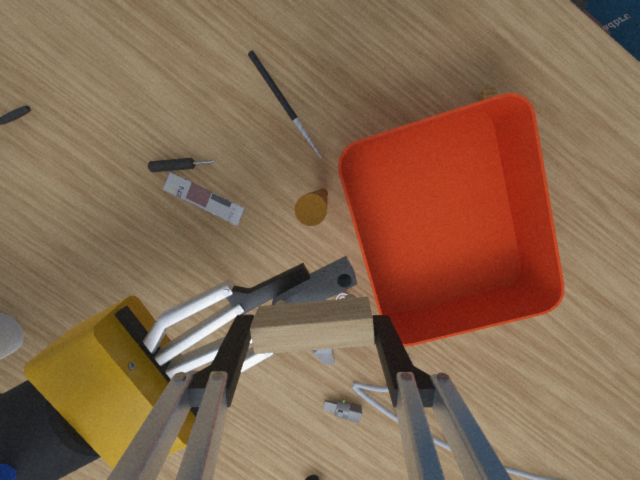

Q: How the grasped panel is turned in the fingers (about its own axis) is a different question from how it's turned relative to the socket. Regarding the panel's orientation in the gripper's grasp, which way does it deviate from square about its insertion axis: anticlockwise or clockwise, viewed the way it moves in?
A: Anticlockwise
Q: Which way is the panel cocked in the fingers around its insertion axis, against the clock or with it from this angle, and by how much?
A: Against the clock, 7.9°
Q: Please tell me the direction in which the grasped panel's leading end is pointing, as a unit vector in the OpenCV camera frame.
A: [0.04, -0.31, 0.95]
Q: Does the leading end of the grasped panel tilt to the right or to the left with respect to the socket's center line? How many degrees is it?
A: right, 2.1°
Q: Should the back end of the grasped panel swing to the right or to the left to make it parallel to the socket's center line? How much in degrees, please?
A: right, 2.1°
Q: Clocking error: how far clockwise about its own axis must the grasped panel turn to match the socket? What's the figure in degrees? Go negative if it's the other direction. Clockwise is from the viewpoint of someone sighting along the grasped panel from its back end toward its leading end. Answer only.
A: -21.3
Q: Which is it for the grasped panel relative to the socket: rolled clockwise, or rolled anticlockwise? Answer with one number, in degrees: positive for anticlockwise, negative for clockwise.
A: -21.3
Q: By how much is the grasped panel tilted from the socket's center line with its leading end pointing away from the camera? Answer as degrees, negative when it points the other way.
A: -1.4
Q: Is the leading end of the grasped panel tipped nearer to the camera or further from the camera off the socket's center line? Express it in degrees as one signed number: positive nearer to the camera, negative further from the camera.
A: +1.4
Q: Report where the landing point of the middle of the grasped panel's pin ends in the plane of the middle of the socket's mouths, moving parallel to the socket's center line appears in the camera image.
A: [315, 300]
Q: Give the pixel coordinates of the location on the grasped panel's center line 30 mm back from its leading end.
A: [312, 329]
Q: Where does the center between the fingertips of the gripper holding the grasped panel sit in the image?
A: [313, 322]
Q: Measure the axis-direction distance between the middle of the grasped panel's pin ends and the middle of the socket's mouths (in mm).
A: 3 mm
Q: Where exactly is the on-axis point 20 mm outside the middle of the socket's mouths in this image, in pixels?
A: [312, 311]
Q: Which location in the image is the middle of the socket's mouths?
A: [313, 295]
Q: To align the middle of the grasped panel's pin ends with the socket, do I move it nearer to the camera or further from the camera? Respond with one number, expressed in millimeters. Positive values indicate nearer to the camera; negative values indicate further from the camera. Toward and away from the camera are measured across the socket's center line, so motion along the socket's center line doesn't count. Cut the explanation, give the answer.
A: +3
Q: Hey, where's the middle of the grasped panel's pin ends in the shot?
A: [315, 302]
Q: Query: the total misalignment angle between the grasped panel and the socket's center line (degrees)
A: 2.5°
